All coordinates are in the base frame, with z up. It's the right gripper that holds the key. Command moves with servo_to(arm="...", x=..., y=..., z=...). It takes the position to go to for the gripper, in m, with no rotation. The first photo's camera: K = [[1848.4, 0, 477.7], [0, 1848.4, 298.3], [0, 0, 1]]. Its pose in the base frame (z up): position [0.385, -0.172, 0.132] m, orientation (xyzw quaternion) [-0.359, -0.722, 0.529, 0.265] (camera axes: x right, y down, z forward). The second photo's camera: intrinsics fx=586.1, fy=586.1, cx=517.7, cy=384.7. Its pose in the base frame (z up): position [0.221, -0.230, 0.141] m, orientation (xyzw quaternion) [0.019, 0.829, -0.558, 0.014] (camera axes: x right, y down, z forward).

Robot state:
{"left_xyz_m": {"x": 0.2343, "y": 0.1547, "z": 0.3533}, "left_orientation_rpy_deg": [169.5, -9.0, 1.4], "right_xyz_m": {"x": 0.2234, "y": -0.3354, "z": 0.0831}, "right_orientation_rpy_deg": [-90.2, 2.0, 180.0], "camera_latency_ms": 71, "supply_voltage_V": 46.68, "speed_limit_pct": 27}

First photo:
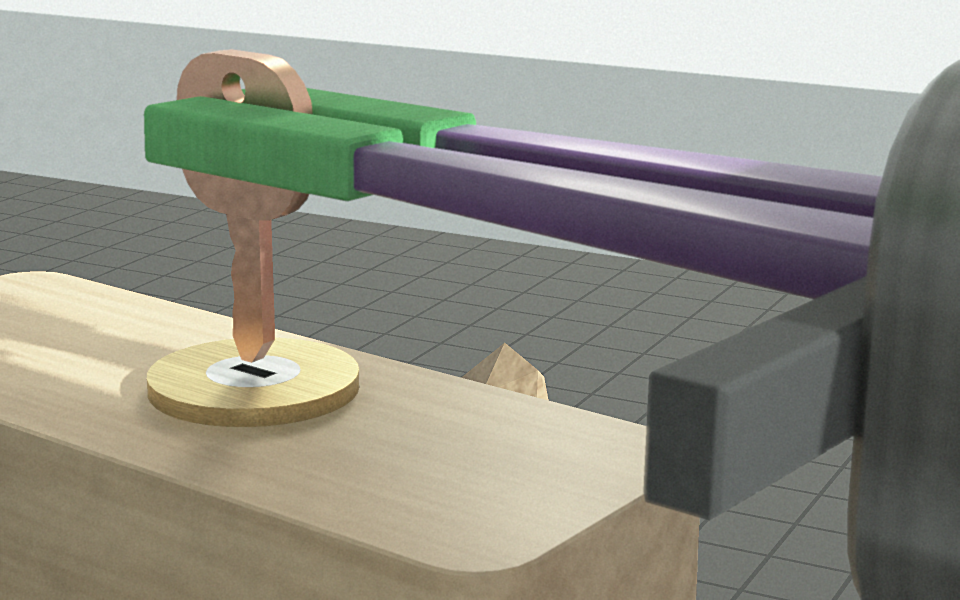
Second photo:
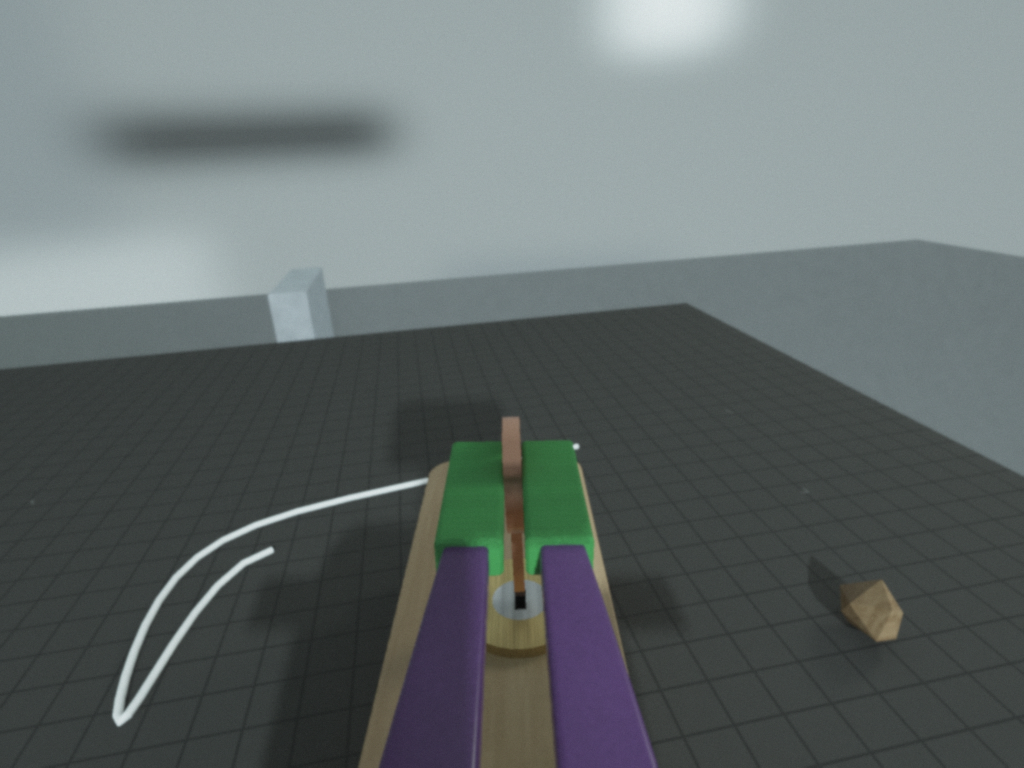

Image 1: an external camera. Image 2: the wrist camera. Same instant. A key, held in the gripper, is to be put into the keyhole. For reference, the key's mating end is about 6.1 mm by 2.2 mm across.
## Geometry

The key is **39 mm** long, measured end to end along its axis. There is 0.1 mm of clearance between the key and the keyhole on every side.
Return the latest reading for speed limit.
27%
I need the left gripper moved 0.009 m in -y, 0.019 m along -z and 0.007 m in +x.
servo_to(arm="left", x=0.2413, y=0.1457, z=0.3343)
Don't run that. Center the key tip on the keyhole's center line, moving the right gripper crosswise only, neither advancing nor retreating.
servo_to(arm="right", x=0.2234, y=-0.3353, z=0.0831)
